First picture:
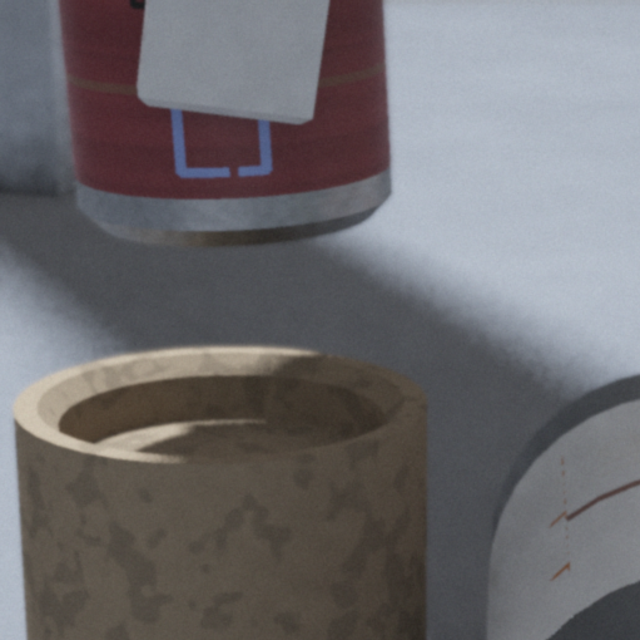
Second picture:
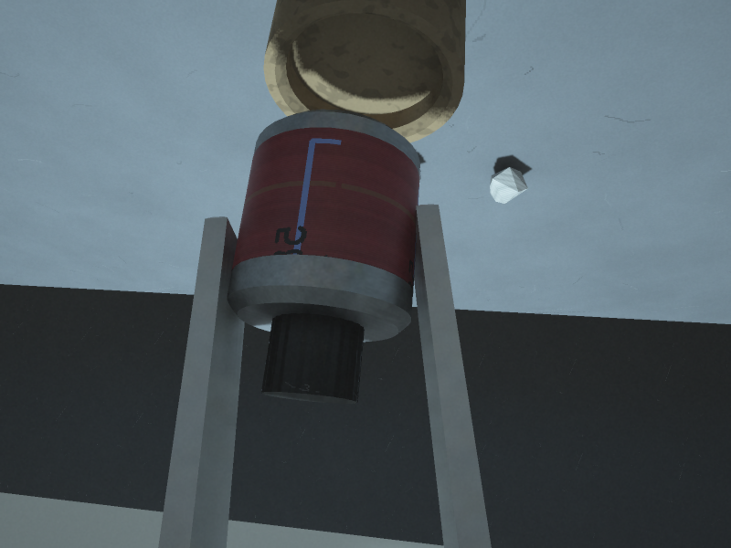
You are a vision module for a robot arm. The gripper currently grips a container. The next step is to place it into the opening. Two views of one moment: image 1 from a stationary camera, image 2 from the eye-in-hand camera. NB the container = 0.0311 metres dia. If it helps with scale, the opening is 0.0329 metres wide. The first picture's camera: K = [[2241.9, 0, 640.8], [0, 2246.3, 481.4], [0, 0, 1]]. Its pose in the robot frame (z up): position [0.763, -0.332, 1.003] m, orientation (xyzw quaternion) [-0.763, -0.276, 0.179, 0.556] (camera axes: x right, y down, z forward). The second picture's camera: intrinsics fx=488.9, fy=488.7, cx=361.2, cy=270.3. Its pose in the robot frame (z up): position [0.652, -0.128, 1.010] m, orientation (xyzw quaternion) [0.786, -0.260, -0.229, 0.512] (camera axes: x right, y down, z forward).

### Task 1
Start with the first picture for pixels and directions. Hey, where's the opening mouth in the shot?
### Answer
x=223, y=400
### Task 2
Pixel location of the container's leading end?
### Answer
x=238, y=215
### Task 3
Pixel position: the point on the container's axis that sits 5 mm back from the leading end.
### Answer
x=234, y=166
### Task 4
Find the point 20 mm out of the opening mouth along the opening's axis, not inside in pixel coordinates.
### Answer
x=218, y=206
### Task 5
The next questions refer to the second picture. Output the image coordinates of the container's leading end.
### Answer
x=339, y=154
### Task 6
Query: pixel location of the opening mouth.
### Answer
x=363, y=87
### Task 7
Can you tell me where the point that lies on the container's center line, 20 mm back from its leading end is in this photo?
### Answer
x=327, y=251
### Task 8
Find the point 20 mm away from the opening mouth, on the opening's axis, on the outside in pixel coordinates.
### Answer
x=353, y=168
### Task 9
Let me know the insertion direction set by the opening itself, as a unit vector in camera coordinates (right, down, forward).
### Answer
[0.09, -0.92, 0.37]
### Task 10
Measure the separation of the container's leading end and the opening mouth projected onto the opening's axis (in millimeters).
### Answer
18.5
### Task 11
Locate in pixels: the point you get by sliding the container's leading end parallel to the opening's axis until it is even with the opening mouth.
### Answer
x=349, y=79
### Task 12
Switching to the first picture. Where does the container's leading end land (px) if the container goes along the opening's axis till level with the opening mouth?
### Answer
x=242, y=392
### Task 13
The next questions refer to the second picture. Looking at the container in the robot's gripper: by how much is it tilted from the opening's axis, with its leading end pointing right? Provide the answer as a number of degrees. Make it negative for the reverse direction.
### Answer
0
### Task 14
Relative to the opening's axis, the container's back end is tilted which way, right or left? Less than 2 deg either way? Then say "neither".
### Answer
neither
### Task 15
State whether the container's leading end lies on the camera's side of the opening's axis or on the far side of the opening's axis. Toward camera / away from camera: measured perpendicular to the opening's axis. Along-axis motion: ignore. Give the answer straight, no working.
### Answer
Camera's side
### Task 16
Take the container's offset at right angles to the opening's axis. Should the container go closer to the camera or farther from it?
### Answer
Farther
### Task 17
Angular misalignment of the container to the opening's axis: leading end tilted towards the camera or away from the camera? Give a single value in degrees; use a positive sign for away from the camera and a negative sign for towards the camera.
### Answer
-3
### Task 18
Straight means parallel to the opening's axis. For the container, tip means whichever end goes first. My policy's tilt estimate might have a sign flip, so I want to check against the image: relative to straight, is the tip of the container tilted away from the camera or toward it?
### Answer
The tip is tilted toward the camera.
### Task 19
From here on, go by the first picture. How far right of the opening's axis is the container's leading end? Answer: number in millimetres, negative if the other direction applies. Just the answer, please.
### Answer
+2.0
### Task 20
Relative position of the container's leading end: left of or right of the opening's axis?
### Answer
Right
